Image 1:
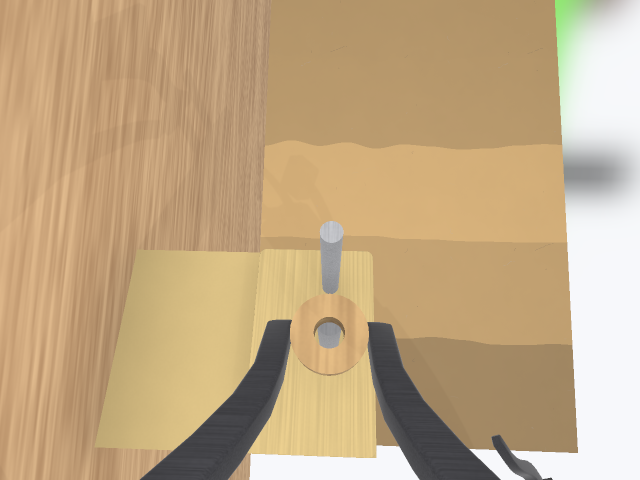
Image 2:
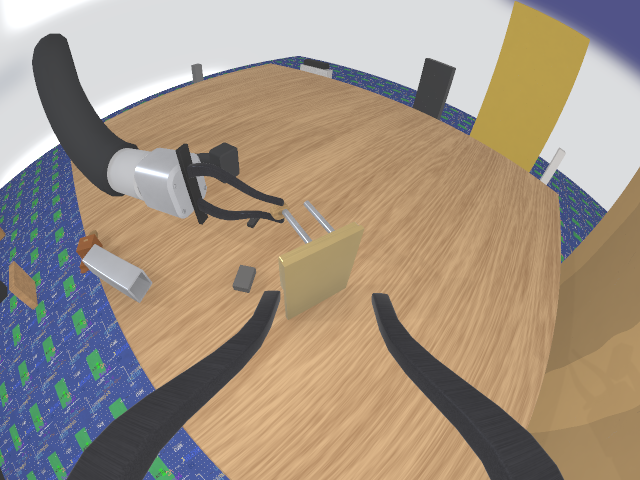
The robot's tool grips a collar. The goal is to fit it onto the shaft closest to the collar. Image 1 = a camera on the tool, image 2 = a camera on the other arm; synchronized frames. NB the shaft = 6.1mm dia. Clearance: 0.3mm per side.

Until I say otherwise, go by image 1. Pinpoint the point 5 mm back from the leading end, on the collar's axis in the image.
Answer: (329,333)
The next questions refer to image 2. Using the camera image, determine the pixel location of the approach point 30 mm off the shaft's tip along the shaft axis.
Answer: (270,193)
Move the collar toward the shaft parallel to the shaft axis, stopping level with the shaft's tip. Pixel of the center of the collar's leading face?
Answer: (281,212)
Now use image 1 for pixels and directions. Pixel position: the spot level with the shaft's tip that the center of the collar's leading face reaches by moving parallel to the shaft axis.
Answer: (329,337)
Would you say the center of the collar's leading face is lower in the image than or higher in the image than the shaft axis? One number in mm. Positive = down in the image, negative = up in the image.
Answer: +3.4
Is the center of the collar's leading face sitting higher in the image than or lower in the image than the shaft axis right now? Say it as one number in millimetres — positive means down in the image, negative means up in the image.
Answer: +3.4
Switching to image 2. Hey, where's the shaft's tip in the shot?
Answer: (284,211)
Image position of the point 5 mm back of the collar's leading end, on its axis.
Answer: (278,209)
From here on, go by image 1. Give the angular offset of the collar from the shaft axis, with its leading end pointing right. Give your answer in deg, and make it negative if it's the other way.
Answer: 0
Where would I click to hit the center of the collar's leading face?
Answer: (329,337)
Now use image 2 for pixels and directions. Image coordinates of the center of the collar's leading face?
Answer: (281,212)
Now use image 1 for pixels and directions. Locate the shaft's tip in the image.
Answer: (329,322)
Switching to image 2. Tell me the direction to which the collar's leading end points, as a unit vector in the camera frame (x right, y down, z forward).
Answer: [0.55, 0.67, -0.50]
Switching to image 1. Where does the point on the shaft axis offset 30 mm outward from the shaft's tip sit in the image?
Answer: (330,289)
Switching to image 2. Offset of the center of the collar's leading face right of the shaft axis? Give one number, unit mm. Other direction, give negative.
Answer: -3.1
